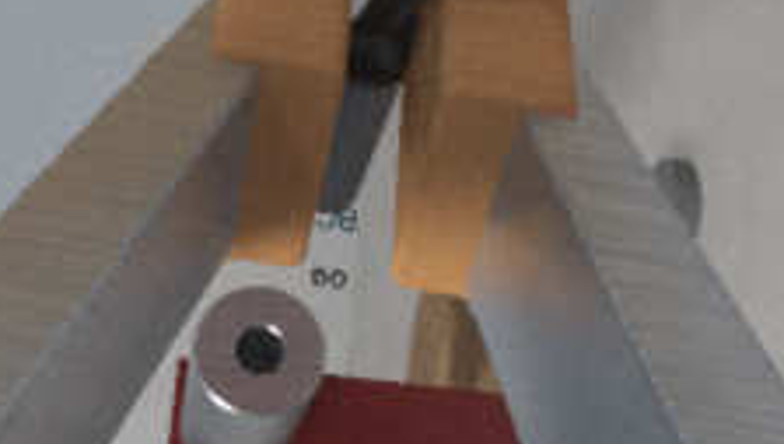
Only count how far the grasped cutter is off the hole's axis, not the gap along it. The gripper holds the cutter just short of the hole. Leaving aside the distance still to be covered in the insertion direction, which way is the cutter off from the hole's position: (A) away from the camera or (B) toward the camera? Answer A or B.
A
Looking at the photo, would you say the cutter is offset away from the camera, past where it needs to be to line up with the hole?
Yes
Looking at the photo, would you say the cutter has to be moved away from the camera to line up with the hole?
No
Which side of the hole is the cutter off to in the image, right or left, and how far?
Right, 1.6 mm
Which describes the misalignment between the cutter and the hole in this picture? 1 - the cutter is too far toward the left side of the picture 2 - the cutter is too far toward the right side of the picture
2
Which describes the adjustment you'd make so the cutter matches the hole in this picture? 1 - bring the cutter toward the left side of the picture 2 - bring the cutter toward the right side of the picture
1
